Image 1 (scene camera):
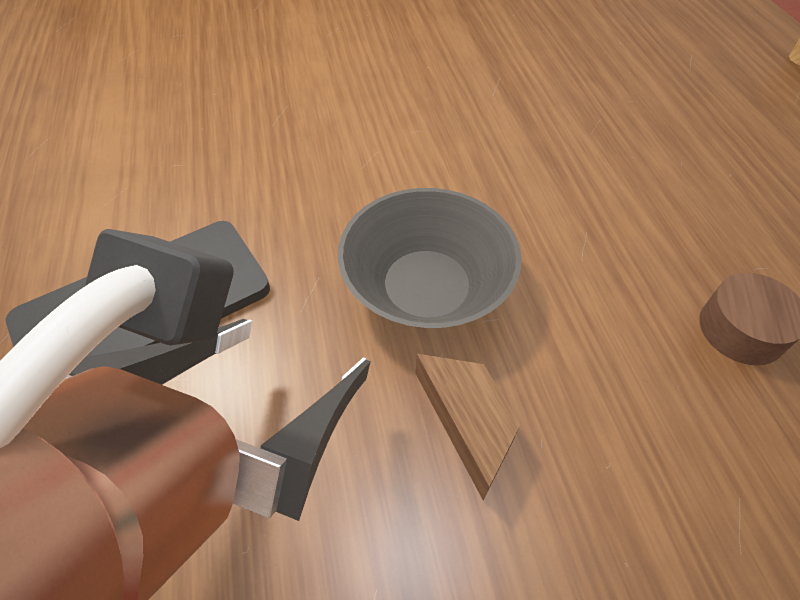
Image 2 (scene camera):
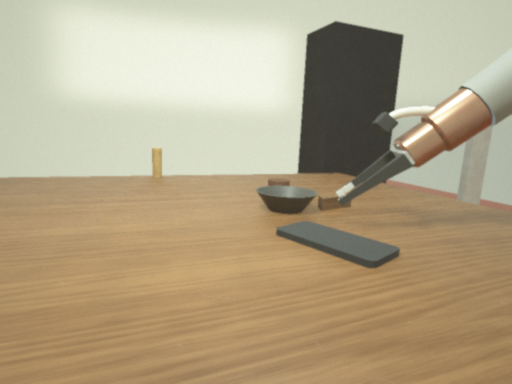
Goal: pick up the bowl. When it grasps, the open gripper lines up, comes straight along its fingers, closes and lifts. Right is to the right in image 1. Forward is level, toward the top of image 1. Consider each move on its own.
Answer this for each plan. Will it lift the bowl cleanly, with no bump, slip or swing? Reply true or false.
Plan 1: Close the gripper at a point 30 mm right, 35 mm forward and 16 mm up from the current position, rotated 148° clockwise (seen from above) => false
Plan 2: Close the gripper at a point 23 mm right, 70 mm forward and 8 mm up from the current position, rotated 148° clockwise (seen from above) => false
